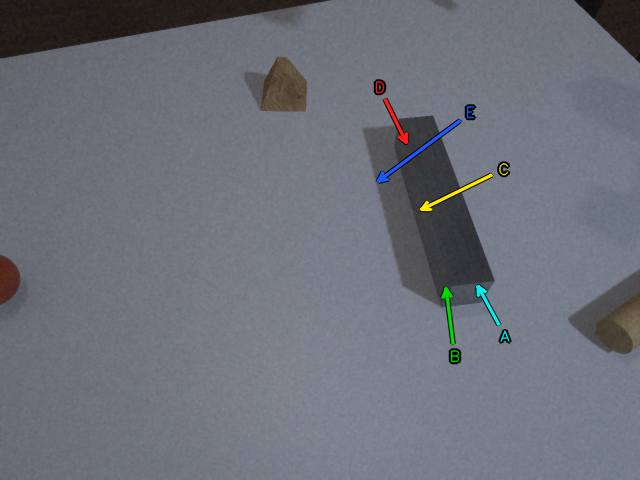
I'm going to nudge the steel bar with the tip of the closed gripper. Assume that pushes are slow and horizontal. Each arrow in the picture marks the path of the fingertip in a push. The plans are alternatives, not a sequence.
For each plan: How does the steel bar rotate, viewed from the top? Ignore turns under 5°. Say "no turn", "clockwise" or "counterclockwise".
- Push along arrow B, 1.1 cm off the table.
no turn
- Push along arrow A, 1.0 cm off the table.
no turn
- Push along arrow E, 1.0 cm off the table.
counterclockwise
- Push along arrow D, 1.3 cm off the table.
no turn
